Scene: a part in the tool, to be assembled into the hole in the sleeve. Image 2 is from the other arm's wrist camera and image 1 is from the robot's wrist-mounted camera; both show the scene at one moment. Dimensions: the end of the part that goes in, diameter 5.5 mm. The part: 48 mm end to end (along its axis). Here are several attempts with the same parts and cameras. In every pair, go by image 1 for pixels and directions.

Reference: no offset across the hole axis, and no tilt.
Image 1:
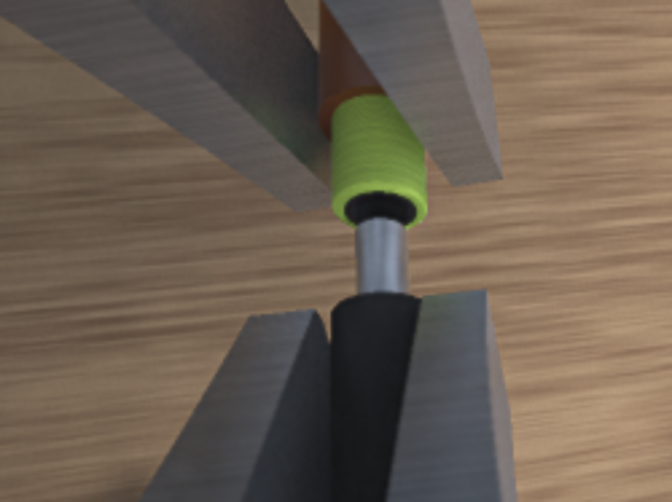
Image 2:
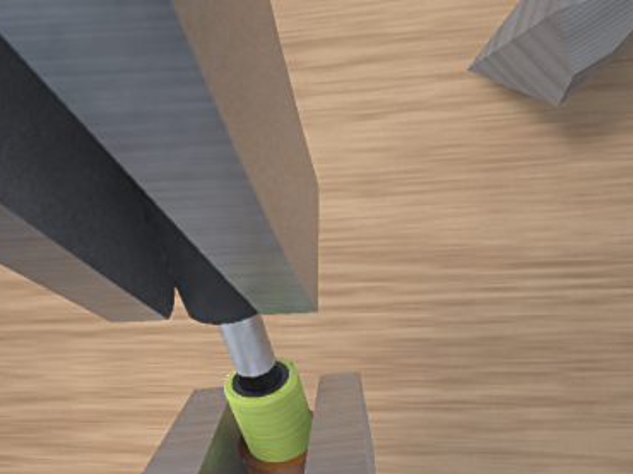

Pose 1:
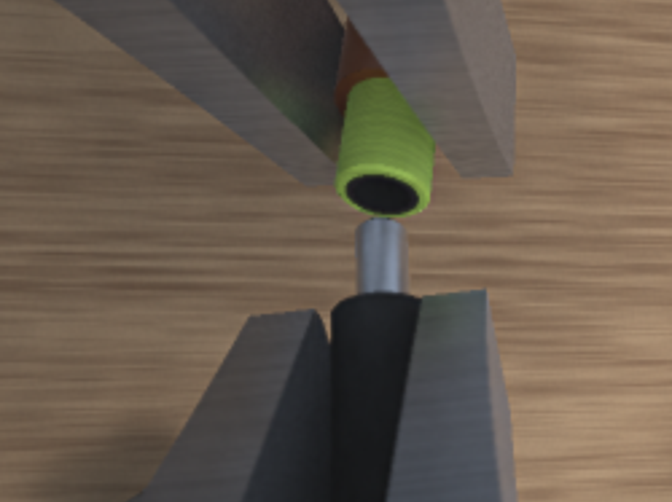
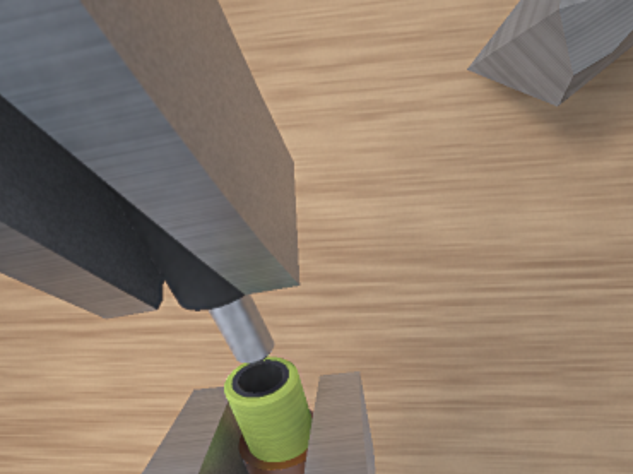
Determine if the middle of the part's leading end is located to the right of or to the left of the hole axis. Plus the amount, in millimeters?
Right, 0.3 mm

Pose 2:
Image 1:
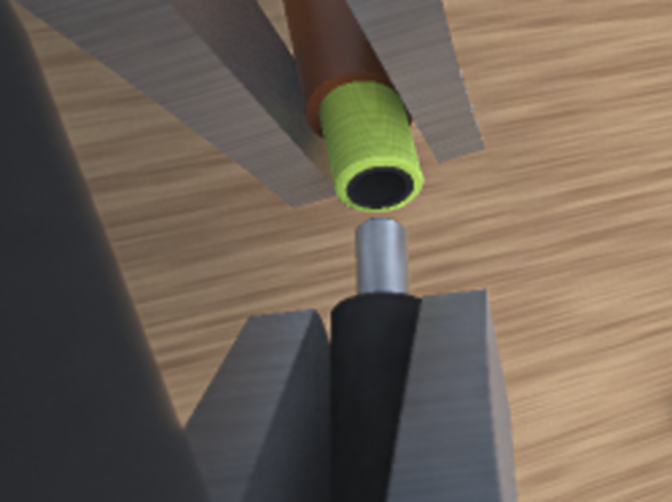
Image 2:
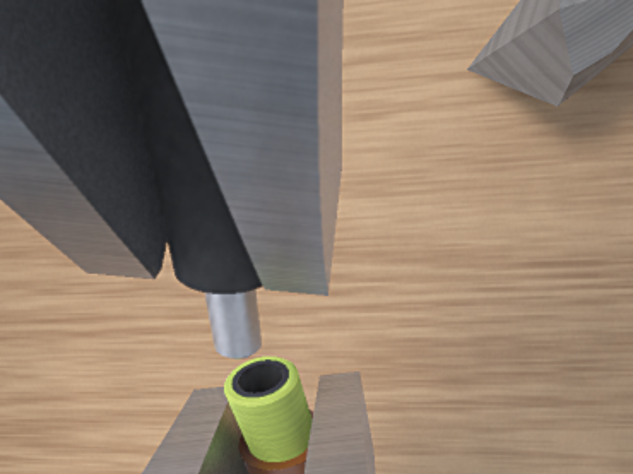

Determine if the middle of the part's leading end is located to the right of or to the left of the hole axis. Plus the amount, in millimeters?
Left, 0.9 mm

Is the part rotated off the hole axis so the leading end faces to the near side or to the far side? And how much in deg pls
Near side, 3°

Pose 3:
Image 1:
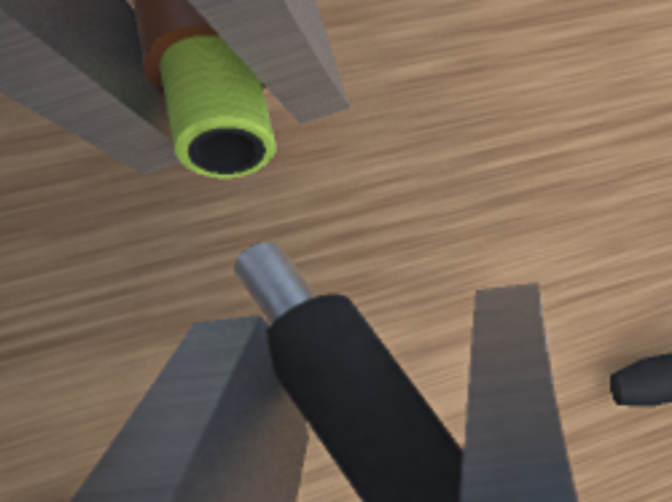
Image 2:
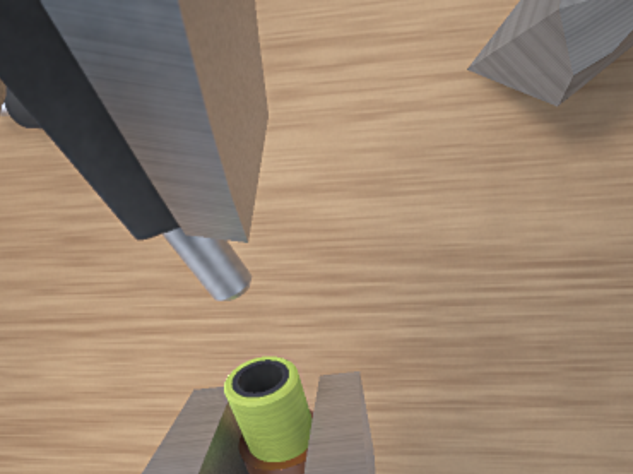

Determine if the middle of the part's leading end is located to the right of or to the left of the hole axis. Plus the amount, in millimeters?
Right, 0.6 mm

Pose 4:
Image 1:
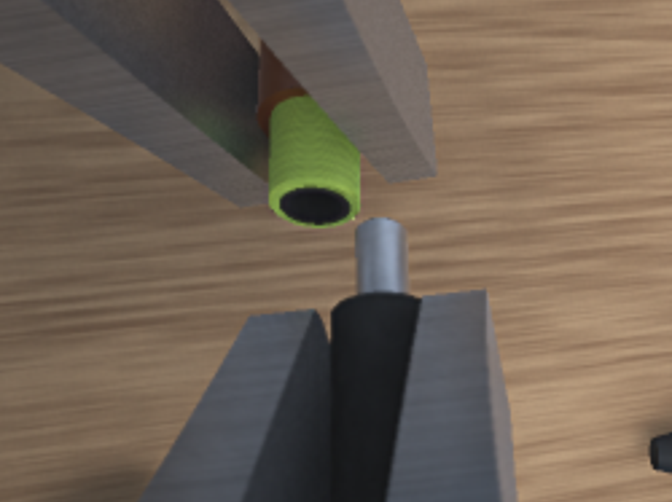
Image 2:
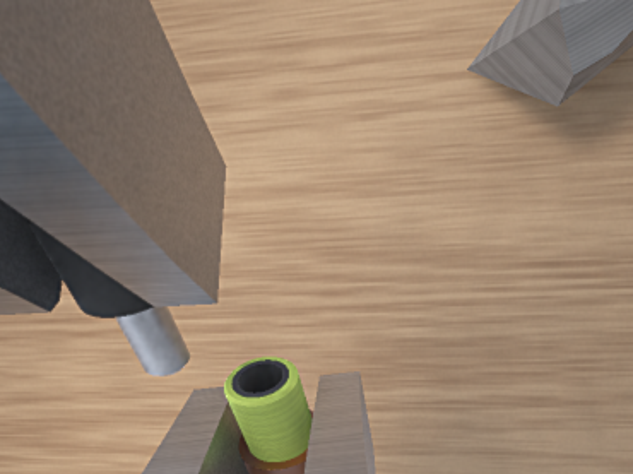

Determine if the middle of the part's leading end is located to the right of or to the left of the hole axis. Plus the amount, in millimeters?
Right, 7.1 mm

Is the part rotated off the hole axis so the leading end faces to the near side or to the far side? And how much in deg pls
0°
